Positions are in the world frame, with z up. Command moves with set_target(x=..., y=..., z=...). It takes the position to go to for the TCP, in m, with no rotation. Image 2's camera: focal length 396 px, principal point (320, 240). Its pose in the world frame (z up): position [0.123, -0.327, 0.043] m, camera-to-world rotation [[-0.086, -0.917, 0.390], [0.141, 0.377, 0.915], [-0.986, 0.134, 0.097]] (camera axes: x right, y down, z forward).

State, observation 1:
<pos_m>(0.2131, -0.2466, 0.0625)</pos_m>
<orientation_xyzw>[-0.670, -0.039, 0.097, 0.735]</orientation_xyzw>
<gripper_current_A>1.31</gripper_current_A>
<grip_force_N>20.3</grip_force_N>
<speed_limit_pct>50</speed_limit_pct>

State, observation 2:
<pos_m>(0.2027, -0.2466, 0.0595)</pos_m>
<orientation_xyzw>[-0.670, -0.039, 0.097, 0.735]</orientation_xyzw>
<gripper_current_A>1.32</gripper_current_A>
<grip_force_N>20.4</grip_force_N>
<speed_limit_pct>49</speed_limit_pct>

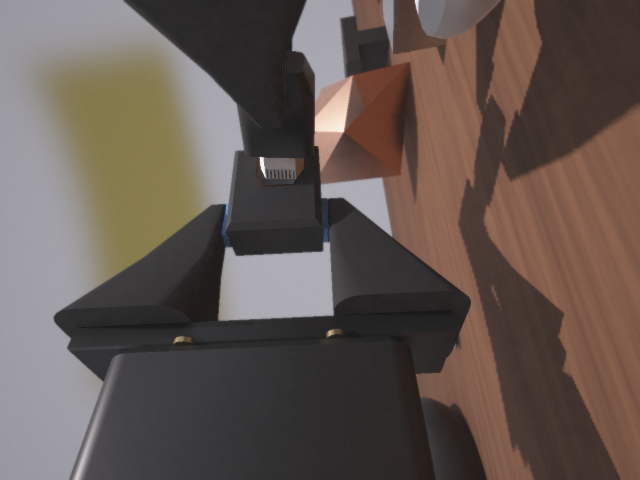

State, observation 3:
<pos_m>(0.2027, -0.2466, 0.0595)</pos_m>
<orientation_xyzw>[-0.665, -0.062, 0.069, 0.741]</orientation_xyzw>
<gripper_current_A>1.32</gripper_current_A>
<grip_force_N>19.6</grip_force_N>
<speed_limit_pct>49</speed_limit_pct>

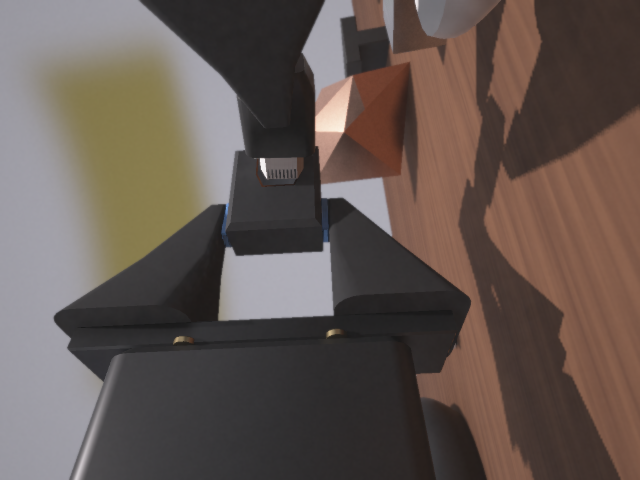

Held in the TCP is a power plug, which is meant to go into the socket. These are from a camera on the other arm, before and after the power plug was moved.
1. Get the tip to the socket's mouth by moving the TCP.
set_target(x=0.2028, y=-0.2449, z=0.0611)
